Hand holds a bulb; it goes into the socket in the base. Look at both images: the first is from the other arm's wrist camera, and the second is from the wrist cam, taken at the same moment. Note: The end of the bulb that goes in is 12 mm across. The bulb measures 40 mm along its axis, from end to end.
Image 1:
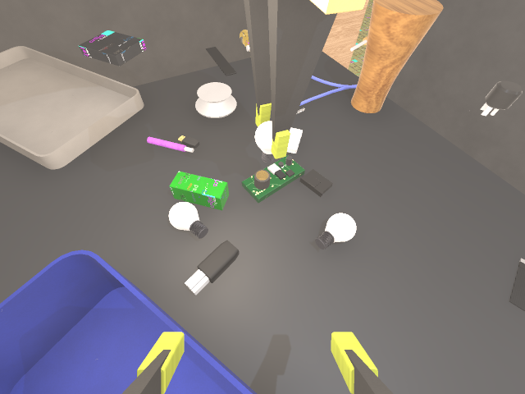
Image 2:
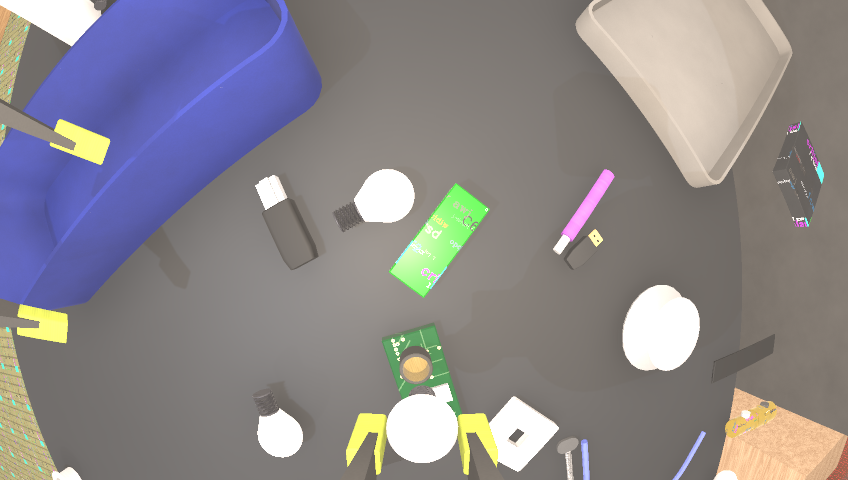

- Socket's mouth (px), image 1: [262, 175]
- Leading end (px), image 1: [267, 158]
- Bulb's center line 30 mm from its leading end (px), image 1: [270, 134]
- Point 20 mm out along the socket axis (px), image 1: [262, 161]
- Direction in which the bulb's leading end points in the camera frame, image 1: [-0.05, 0.55, 0.83]
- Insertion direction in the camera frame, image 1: [-0.02, 0.59, 0.81]
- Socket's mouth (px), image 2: [416, 369]
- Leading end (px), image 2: [422, 396]
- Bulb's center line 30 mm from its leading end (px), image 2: [422, 432]
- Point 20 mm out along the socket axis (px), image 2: [417, 385]
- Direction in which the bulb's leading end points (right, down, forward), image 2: [0.00, -0.01, 1.00]
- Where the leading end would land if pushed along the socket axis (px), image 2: [420, 379]
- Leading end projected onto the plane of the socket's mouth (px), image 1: [266, 172]

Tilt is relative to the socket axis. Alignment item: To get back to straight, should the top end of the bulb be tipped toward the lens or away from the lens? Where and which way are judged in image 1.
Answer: The top end should be tipped 2.5° away from the lens.

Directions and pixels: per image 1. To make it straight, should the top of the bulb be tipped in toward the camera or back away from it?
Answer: It should be tipped 2.5 degrees back away from the camera.

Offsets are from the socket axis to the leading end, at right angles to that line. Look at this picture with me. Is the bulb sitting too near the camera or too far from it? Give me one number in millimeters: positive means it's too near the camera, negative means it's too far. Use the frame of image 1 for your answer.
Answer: -4 mm

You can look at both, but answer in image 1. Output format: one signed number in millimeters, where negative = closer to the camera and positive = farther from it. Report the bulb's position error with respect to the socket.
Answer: 4

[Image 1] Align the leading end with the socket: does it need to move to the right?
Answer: No

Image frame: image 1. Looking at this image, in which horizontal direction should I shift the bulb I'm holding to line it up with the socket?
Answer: To the left.
